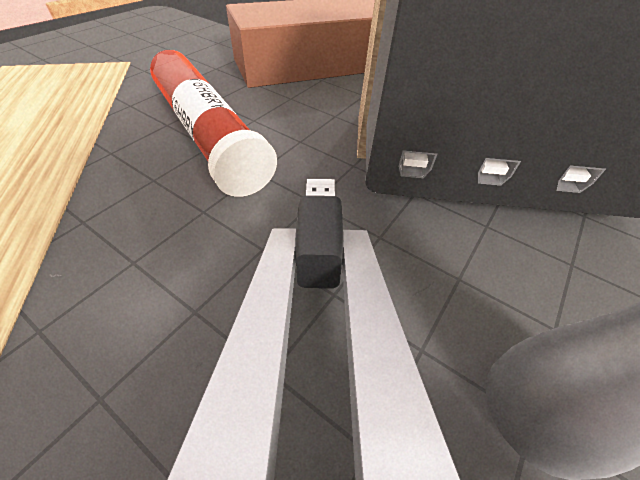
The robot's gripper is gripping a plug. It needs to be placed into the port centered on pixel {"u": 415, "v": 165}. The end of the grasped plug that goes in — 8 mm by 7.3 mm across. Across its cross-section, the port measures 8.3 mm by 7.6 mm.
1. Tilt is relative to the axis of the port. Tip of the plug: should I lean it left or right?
Right.
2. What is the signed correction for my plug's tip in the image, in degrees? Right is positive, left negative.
5°
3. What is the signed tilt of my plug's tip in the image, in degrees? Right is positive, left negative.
-5°
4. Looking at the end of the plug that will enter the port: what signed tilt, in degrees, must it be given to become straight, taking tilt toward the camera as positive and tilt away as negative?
6°
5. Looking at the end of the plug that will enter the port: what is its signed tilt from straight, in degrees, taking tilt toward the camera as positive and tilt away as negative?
-6°
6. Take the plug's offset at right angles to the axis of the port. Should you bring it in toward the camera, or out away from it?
In toward the camera
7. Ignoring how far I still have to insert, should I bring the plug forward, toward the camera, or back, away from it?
I should bring it forward.
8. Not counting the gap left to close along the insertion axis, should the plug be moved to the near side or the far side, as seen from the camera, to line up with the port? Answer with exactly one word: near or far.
near
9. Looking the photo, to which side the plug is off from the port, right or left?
Left
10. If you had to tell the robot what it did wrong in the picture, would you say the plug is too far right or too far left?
I'd say it's too far left.
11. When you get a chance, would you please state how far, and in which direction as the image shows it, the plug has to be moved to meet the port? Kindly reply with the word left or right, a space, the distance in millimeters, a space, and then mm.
right 27.4 mm
